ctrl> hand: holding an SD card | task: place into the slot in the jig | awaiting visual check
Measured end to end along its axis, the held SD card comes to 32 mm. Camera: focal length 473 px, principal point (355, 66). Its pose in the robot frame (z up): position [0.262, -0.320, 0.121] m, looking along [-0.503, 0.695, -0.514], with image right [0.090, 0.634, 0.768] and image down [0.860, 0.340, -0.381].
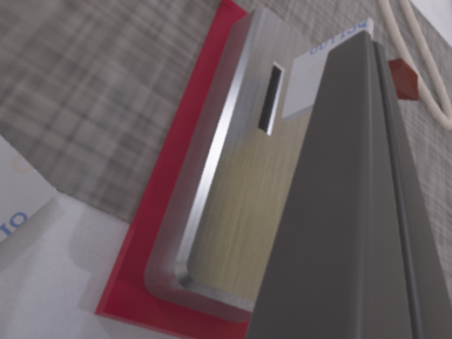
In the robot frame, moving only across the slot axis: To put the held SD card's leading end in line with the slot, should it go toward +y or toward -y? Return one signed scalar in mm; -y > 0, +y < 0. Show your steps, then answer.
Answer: Move toward the bottom of the picture ≈ -0.7 mm, along [0.79, 0.61, 0.00]
Move further from the camera ≈ 0.3 mm, along [-0.61, 0.79, 0.00]
y: -0.7 × 0.61 + 0.3 × 0.79 = -0.2 mm
=> 0.2
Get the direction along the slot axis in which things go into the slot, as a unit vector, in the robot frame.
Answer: [0.00, 0.00, -1.00]
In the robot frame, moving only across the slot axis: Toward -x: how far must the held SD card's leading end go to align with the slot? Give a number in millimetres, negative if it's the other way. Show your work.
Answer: Move toward the bottom of the picture ≈ -0.7 mm, along [0.79, 0.61, 0.00]
Move further from the camera ≈ 0.3 mm, along [-0.61, 0.79, 0.00]
x: -0.7 × 0.79 + 0.3 × -0.61 = -0.7 mm
=> 0.7
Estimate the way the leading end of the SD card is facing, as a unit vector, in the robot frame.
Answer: [0.00, 0.00, -1.00]
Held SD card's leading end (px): (289, 89)
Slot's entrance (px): (272, 96)
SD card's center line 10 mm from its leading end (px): (312, 77)
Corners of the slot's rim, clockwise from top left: (275, 63), (283, 69), (268, 132), (259, 126)
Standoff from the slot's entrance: 8.1 mm
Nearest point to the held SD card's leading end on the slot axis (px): (289, 87)
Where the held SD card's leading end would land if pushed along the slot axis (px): (272, 98)
